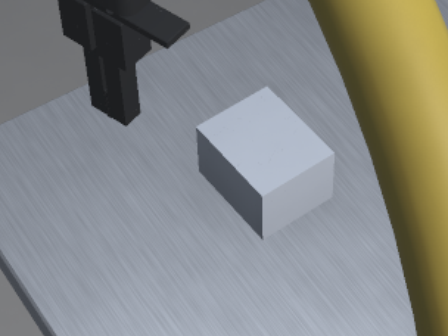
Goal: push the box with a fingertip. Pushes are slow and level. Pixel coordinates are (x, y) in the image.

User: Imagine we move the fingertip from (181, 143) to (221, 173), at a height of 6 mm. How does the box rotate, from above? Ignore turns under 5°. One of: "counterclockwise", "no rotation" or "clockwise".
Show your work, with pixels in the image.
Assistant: In the image, it goes mostly right.
The center of mass is at (265, 162). Projected to the push's height, it's at (265, 178).
The push's line passes below the center of mass.
Pushing right, below the center of mass, turns it counterclockwise.
Answer: counterclockwise
